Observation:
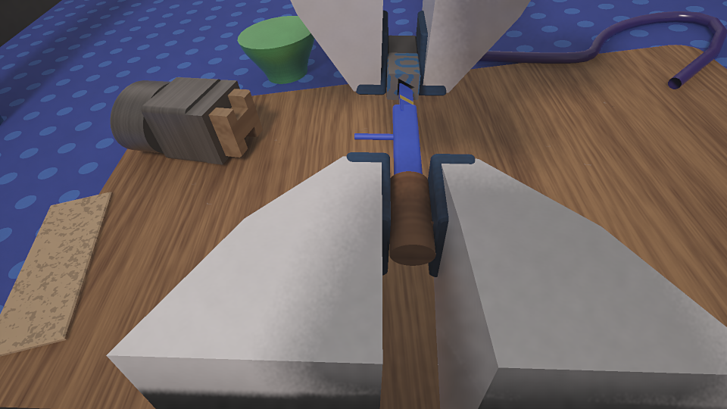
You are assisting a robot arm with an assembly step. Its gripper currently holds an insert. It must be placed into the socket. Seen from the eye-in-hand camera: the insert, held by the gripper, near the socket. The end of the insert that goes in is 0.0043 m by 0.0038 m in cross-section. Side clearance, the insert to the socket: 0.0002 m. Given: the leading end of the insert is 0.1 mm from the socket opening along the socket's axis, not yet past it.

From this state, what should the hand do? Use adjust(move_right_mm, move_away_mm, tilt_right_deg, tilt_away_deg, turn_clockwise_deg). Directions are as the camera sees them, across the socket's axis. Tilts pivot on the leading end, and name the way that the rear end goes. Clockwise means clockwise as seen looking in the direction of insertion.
adjust(0.0, 0.0, 0, 0, 0)
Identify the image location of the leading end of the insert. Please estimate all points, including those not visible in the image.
[403, 87]
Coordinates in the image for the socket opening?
[403, 87]
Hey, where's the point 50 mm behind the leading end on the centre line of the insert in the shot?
[410, 216]
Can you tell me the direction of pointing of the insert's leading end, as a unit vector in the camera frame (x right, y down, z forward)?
[0.03, -0.72, 0.70]
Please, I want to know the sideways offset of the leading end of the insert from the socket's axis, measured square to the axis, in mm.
0.0 mm
